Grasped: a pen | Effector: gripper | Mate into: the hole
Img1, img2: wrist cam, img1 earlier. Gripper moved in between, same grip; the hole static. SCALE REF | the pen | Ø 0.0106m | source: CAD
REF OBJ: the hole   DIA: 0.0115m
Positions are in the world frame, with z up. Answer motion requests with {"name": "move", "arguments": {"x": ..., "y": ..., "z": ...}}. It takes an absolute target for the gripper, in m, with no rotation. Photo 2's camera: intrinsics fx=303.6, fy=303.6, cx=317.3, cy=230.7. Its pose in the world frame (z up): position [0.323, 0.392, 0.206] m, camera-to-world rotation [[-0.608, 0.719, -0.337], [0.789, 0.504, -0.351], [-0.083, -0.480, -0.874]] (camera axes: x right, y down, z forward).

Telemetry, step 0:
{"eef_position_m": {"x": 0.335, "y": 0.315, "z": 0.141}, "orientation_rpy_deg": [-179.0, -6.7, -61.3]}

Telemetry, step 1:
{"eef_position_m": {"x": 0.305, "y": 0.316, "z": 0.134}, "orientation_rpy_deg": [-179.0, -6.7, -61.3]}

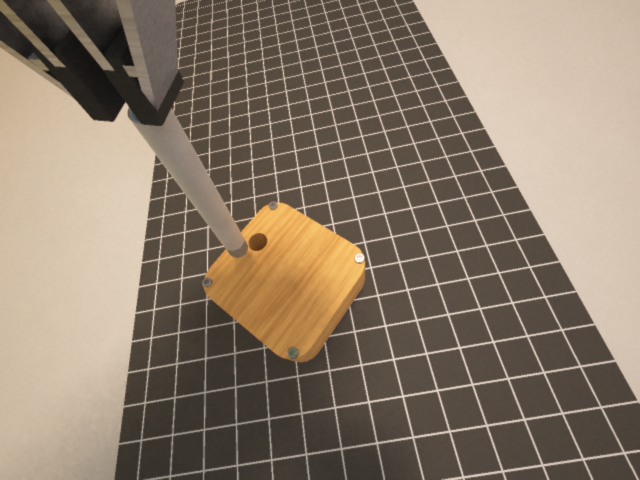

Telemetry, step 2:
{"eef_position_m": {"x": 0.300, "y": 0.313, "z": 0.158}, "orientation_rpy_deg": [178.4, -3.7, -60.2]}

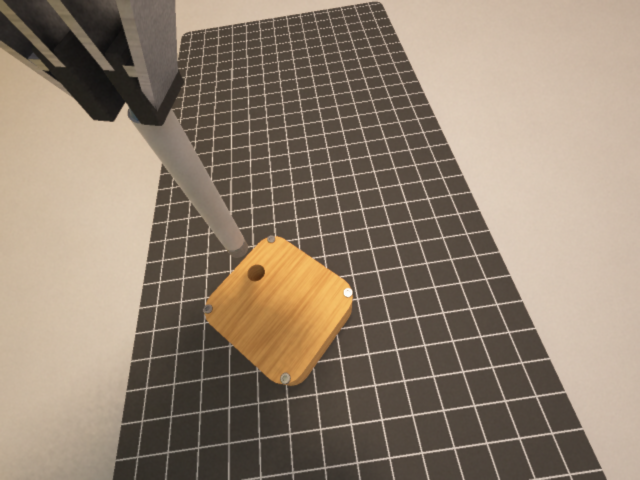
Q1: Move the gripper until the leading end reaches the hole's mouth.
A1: {"name": "move", "arguments": {"x": 0.300, "y": 0.313, "z": 0.123}}
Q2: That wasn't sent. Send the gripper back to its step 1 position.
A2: {"name": "move", "arguments": {"x": 0.305, "y": 0.316, "z": 0.134}}
